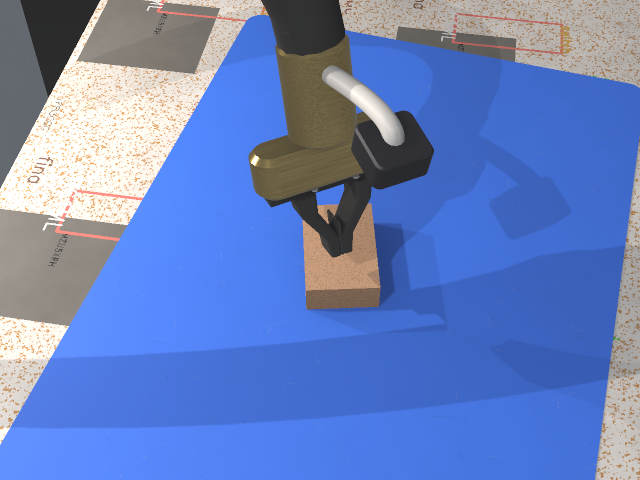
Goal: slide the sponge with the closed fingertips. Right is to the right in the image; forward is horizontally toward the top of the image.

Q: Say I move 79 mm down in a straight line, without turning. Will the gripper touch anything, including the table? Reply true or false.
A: true
